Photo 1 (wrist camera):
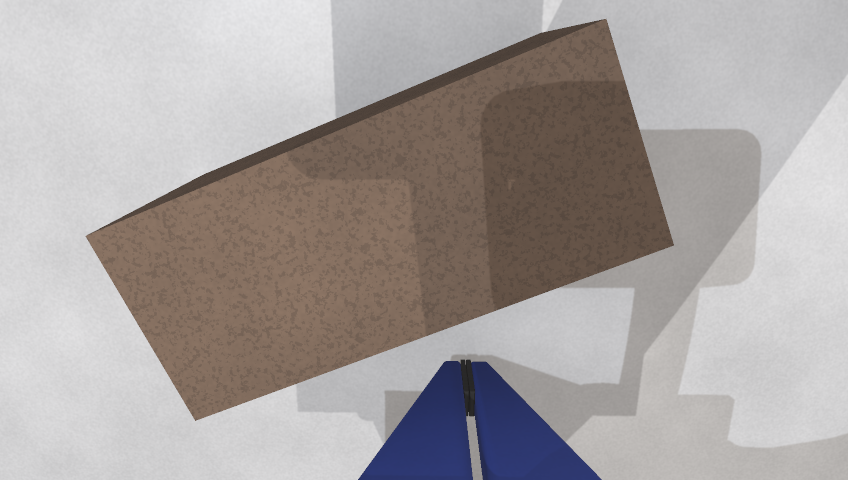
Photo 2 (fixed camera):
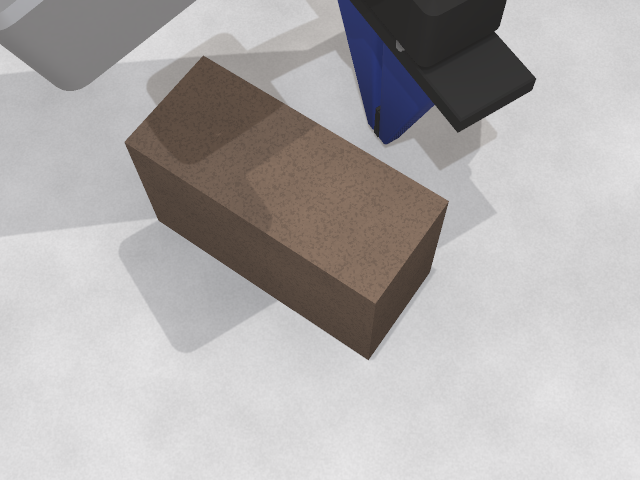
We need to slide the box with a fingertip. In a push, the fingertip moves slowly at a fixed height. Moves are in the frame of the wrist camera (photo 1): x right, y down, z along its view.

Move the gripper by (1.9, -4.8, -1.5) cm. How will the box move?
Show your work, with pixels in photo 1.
The push goes from (465, 370) to (556, 165).
In photo 1, it goes mostly up.
The center of mass is at (389, 202). Projected to the push's height, it's at (394, 182).
The push's line passes right of the center of mass.
Pushing up, right of the center of mass, turns it counterclockwise.
Answer: It slides, and turns counterclockwise by about 25° (seen from above).

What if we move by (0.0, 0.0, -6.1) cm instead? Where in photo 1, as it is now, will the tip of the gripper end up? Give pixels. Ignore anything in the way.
(494, 464)

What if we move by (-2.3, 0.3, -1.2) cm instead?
(367, 397)
